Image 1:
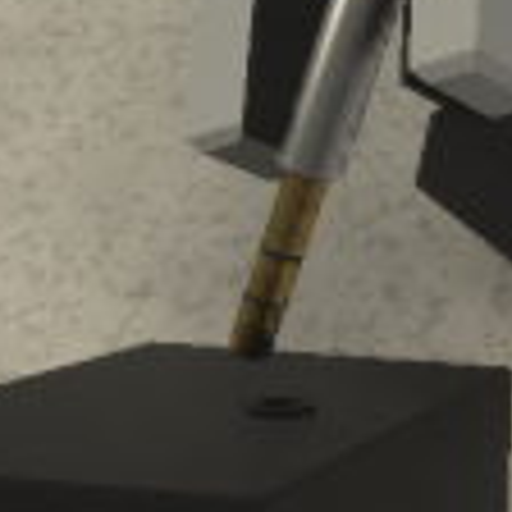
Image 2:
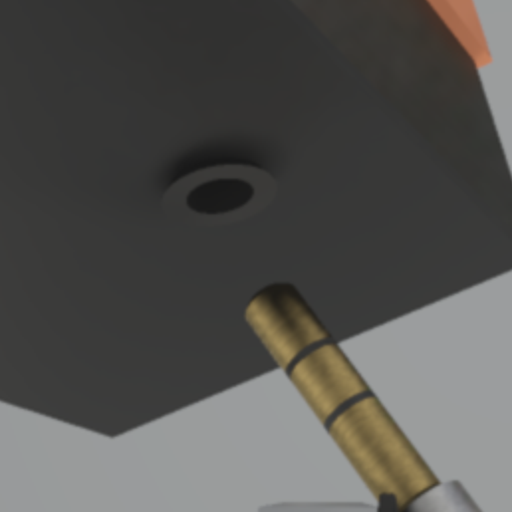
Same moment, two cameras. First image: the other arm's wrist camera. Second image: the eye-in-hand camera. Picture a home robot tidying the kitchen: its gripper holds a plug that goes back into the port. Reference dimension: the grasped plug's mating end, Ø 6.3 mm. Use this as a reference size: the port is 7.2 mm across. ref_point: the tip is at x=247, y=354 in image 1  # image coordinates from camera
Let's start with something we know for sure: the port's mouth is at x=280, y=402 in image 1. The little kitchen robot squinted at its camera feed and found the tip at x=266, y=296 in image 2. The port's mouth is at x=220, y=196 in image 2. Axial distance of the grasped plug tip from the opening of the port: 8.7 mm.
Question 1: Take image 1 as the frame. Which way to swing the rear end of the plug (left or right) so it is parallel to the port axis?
Left

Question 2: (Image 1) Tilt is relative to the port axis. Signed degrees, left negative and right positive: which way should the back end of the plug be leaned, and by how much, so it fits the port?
-15°
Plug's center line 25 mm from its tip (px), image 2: x=395, y=472

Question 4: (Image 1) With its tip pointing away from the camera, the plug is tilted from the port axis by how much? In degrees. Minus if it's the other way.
15

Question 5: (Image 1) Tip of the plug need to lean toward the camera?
Yes
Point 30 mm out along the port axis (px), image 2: x=275, y=457

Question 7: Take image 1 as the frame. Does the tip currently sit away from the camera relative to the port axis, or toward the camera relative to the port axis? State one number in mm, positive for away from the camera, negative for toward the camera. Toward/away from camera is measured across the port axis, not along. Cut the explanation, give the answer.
-7

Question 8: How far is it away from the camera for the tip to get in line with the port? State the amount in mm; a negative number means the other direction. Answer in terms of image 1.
7
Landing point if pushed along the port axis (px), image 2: x=251, y=229
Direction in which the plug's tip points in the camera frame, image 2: [-0.60, -0.72, 0.35]
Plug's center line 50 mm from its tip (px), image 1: x=352, y=39
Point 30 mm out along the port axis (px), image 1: x=285, y=206
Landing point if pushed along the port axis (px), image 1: x=245, y=412
